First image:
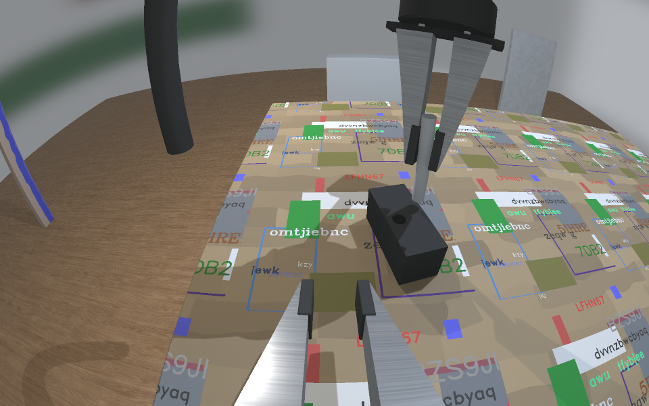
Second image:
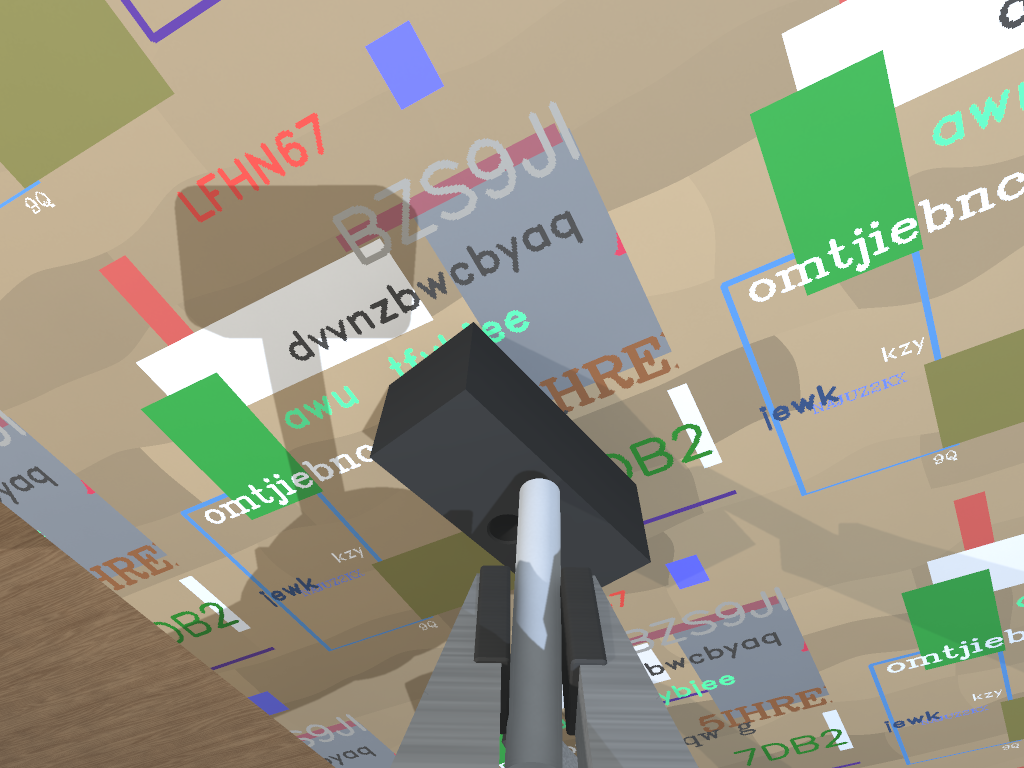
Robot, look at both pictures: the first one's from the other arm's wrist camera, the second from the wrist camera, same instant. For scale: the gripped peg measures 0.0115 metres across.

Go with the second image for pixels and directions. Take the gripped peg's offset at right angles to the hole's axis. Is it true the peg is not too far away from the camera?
Yes
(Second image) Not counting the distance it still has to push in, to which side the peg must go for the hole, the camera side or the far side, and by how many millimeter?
To the far side, 23.8 mm.
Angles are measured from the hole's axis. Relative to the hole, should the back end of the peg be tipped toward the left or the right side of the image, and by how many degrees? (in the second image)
Toward the right side, 2 degrees
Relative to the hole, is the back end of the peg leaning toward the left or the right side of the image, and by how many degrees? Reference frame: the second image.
Toward the left side, 2 degrees
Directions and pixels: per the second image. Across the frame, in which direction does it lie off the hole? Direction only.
right
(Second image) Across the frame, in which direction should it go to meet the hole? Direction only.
left
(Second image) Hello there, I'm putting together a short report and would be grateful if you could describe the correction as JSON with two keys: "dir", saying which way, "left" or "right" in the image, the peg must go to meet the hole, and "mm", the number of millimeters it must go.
{"dir": "left", "mm": 9.5}
